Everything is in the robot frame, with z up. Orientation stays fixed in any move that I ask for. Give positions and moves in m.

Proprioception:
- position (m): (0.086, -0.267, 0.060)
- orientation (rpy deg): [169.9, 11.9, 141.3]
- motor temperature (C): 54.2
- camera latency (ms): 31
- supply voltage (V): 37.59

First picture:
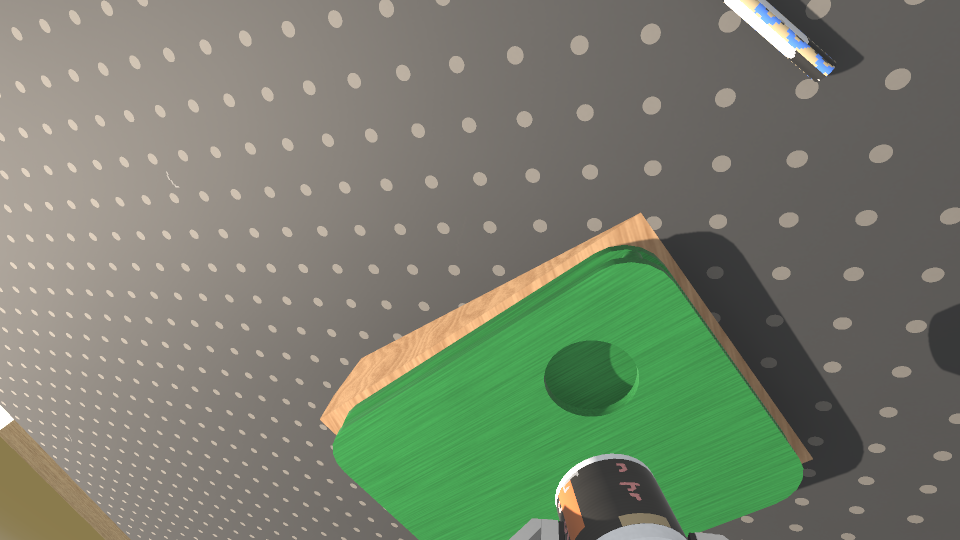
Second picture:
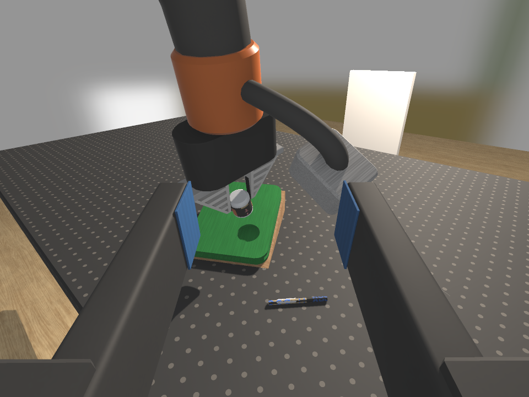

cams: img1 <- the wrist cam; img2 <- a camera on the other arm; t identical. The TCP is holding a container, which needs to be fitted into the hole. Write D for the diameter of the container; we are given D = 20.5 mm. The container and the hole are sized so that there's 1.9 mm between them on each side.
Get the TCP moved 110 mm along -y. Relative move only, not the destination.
(0.000, -0.110, 0.000)
